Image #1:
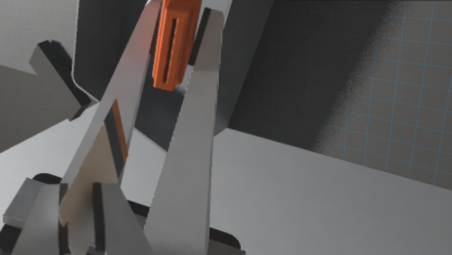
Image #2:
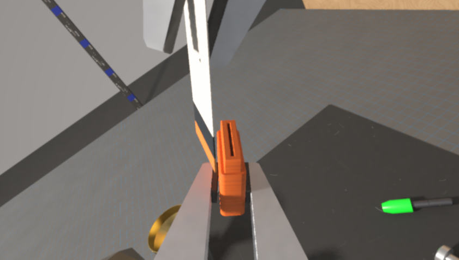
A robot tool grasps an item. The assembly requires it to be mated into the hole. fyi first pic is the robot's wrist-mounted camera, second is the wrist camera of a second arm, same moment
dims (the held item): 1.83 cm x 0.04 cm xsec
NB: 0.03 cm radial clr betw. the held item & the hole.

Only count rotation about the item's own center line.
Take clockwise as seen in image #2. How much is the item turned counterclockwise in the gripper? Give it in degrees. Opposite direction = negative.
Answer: +12
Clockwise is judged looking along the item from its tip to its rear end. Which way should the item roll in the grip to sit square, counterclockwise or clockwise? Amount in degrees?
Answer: Counterclockwise, 12°
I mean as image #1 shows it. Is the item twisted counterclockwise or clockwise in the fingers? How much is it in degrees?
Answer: Counterclockwise, 12°
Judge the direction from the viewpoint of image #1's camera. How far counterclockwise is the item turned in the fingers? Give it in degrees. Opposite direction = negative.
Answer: +12
